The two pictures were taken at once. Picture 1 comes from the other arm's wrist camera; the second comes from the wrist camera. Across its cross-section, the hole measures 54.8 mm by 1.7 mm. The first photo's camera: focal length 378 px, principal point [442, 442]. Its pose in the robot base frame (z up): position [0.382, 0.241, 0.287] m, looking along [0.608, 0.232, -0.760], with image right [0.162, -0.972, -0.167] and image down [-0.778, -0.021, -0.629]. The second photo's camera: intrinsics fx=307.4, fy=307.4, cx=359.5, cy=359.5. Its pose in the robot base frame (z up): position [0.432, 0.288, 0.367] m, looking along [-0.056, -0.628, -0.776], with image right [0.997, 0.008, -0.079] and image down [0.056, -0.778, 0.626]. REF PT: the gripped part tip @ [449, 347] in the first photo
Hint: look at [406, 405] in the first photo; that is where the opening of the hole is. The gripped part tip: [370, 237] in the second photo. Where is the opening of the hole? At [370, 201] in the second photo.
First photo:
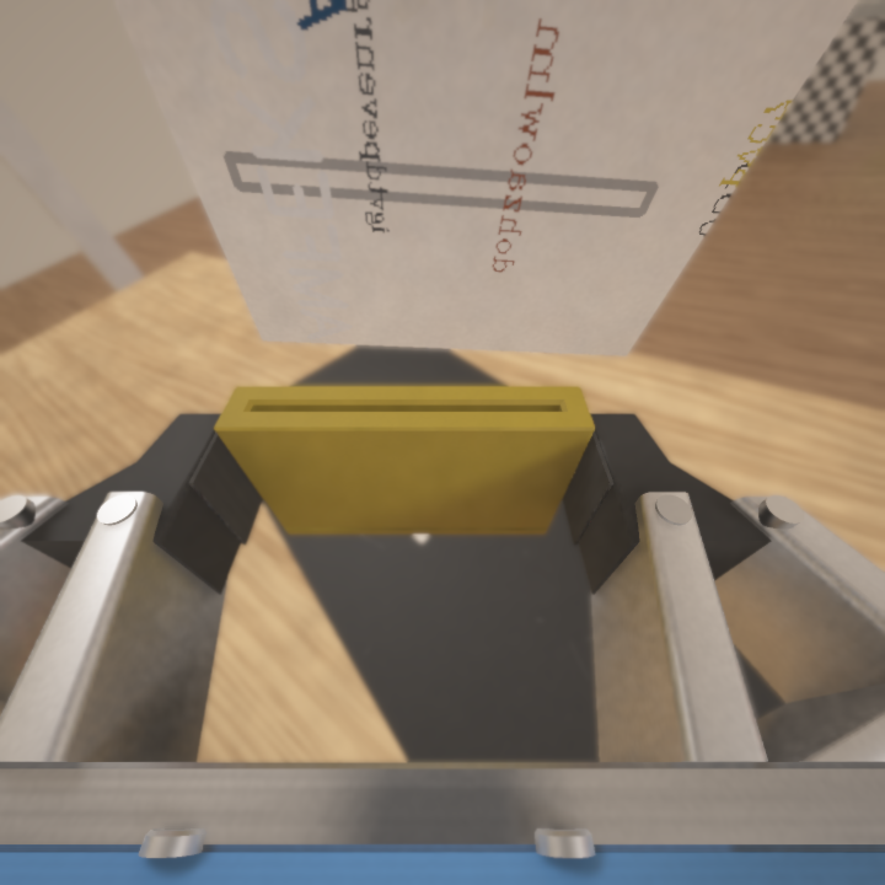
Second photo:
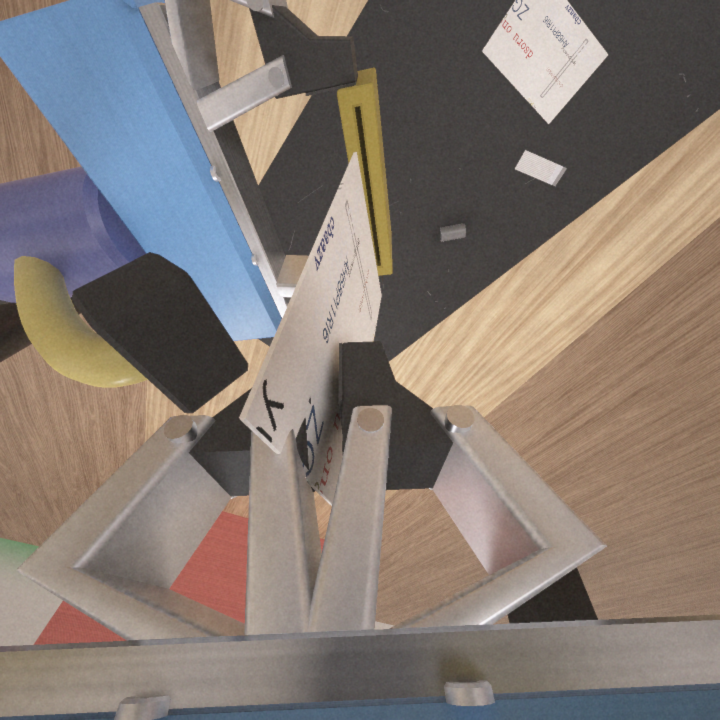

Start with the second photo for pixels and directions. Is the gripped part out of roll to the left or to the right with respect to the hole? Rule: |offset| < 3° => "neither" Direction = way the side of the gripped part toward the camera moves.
neither
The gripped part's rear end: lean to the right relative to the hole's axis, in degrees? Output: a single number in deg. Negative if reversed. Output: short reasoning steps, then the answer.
Tip at [370, 237]
50 mm back along its center line: [344, 342]
If it were straight, that would be at [364, 333]
The difference has a component of 20.2 px to the left
At about 3.89 px/mm, that's 20.2 / 3.89 = 5.2 mm
Its rear end leans asin(5.2 / 50) = 6° that way, so its tip points to the right
=> -6
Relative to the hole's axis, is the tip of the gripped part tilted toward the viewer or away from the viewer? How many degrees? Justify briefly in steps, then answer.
If it were straight, the gripped part would be seen about 27° from end-on
It's seen about 32° from end-on
Its rear end leans 32 - 27 = 5° away from the viewer, so its tip points toward the viewer
=> 5° toward
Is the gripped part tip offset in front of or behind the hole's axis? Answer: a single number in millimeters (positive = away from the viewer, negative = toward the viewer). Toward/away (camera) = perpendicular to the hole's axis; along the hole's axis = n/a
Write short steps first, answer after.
The second photo: tip at [370, 237], hole at [370, 201]
The first photo: tip at [449, 347], hole at [406, 405]
Let g be the gap along the axis, d the offset away from the second photo's camera, and s the offset to the right in the second photo
s ≈ 0.9 mm
In the second photo it looks 11.5 mm out along the axis: 0.36 g + 0.93 d - 0.01 s = 11.5
In the first photo it looks 7.9 mm out along the axis: 0.71 g - 0.24 d + 0.66 s = 7.9
Solving: g = 12.8 mm, d = 7.4 mm
=> 7.4
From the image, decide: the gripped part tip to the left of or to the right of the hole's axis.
Right
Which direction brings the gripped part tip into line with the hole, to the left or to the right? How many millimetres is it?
0.9 mm left
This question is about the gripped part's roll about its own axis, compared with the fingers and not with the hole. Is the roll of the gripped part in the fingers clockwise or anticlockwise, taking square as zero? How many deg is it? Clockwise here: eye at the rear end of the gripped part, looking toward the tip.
10° anticlockwise
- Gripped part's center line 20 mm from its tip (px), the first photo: [465, 204]
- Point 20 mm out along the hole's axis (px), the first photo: [395, 299]
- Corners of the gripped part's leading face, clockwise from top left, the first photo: [274, 338], [615, 352], [617, 357], [272, 342]
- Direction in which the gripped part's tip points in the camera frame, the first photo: [-0.07, 0.54, 0.84]
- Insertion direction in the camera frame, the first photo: [0.00, 0.64, 0.77]
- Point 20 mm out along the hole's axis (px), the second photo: [368, 225]
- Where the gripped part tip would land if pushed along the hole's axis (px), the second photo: [371, 221]
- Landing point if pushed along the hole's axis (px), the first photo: [448, 408]
